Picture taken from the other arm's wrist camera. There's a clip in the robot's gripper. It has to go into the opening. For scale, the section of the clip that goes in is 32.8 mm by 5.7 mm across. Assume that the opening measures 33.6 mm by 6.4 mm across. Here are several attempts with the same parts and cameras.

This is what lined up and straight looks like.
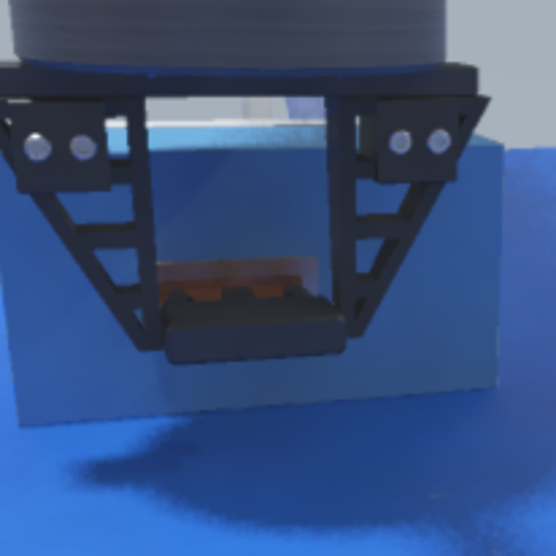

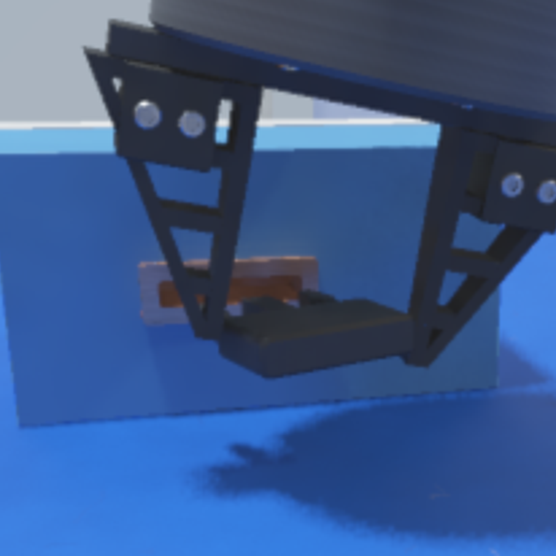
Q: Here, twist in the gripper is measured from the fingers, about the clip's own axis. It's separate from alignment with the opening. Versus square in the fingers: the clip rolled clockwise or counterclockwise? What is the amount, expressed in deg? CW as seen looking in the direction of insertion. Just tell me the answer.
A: 12° counterclockwise
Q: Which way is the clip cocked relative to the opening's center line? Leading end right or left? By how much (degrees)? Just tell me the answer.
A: 20° left
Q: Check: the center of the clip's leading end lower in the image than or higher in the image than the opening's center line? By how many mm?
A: 0 mm
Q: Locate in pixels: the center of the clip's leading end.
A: (254, 309)
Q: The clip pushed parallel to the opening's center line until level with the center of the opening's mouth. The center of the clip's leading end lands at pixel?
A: (244, 291)
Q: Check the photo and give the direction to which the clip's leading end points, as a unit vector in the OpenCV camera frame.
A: [-0.62, -0.29, 0.73]

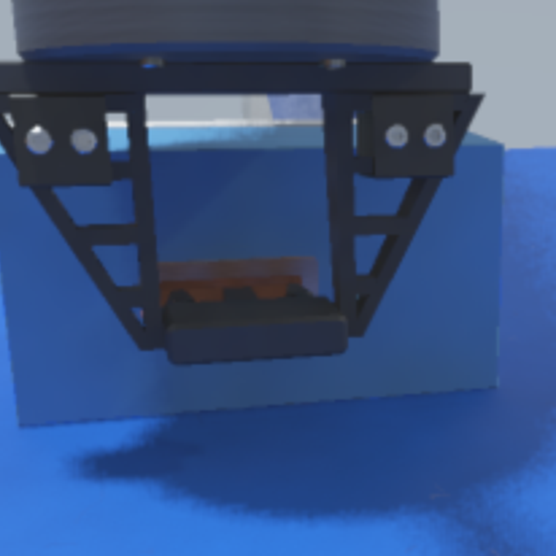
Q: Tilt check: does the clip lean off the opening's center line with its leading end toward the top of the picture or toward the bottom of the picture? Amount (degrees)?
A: 0°
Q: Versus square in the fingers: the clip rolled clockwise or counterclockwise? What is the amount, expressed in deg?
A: 0°
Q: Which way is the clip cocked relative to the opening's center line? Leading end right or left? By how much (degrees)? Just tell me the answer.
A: 0°
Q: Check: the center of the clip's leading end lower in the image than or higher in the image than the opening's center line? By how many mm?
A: 0 mm
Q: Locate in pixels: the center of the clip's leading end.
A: (237, 298)
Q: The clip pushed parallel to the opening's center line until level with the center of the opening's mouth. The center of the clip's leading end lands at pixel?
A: (233, 291)
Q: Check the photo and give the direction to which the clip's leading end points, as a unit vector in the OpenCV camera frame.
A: [-0.30, -0.34, 0.89]

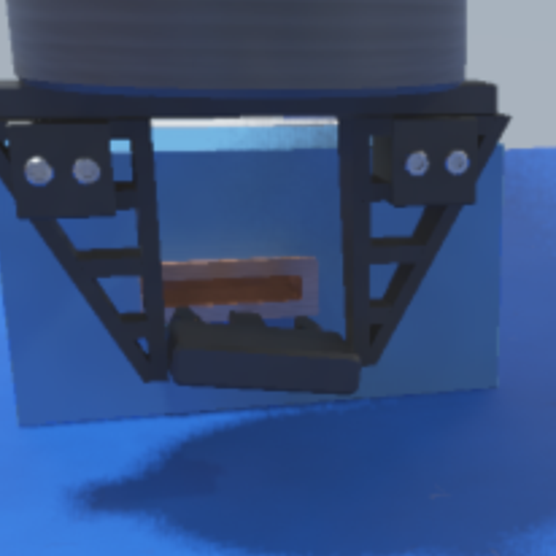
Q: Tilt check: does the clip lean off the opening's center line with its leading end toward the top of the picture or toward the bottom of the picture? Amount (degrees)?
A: 0°
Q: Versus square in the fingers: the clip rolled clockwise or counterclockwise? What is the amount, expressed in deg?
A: 8° clockwise
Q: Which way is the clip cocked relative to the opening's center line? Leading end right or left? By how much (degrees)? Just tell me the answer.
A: 1° left
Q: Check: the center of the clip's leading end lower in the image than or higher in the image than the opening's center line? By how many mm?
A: 3 mm lower
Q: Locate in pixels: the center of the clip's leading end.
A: (242, 323)
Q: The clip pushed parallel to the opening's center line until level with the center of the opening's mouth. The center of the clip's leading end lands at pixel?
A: (231, 302)
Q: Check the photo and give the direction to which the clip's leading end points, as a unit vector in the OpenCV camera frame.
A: [-0.31, -0.34, 0.89]

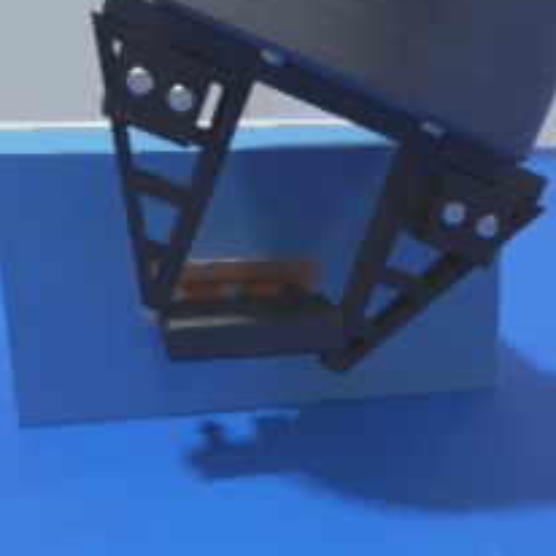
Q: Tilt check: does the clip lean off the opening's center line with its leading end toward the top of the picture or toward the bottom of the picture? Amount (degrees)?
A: 0°
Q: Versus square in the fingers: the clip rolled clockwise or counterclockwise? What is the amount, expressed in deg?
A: 23° counterclockwise
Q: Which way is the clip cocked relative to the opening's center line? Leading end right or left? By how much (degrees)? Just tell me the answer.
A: 0°
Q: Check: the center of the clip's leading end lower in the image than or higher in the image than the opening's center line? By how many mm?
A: 0 mm
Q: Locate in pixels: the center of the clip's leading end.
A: (233, 296)
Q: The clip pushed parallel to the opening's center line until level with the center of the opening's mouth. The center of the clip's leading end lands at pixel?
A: (231, 292)
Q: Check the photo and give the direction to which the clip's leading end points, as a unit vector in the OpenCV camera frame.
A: [-0.31, -0.34, 0.89]

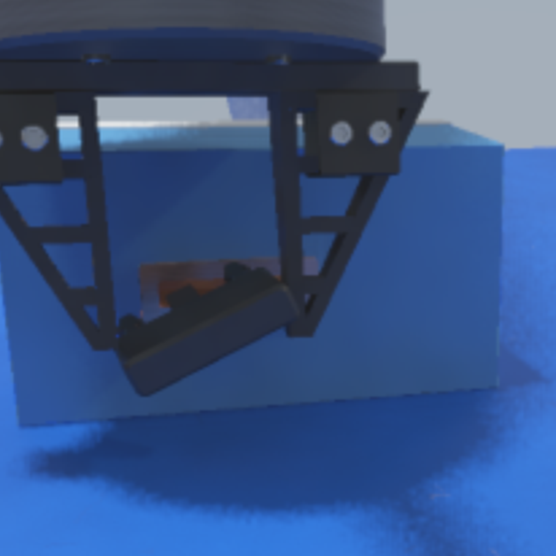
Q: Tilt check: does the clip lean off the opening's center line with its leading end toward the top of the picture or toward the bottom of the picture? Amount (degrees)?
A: 0°
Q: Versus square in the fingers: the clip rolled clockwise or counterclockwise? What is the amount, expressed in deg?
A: 23° counterclockwise
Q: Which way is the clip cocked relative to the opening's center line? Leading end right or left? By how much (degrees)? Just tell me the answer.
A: 5° left
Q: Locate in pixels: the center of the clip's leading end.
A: (182, 300)
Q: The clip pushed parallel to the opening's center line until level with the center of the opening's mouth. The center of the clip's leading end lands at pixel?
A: (180, 294)
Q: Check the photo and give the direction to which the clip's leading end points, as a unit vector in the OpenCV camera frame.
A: [-0.38, -0.33, 0.86]

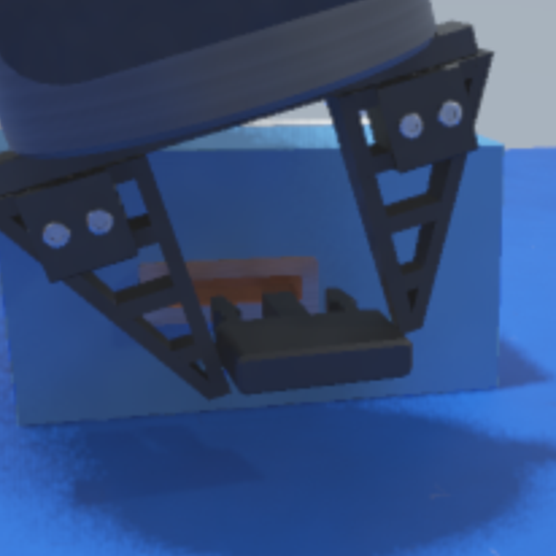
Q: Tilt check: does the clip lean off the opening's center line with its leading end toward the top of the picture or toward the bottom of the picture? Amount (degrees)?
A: 7° up
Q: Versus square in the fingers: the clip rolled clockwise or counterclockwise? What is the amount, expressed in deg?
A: 17° clockwise
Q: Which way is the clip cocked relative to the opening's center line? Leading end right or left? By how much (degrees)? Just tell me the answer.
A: 7° left
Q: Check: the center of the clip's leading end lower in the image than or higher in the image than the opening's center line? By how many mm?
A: 1 mm higher
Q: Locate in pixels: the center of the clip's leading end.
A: (275, 303)
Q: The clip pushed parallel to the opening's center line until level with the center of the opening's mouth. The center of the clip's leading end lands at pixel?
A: (264, 285)
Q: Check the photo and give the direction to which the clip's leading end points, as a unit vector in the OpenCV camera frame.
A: [-0.42, -0.44, 0.80]

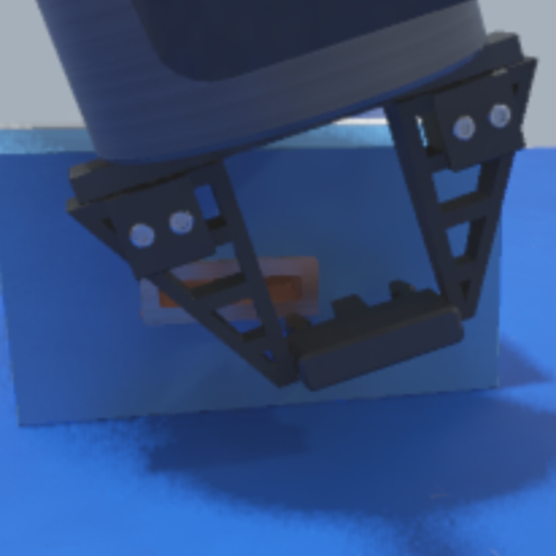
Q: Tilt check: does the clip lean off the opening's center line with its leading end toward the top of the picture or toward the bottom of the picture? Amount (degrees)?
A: 0°
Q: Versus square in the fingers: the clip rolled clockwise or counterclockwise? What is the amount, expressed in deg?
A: 2° clockwise
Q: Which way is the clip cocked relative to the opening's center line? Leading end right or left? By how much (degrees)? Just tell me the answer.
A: 1° left
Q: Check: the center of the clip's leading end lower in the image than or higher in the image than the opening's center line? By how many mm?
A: 5 mm lower
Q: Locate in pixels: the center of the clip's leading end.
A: (345, 307)
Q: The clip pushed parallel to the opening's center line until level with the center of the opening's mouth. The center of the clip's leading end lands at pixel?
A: (343, 305)
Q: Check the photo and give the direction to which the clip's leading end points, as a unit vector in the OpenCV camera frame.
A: [-0.31, -0.34, 0.89]
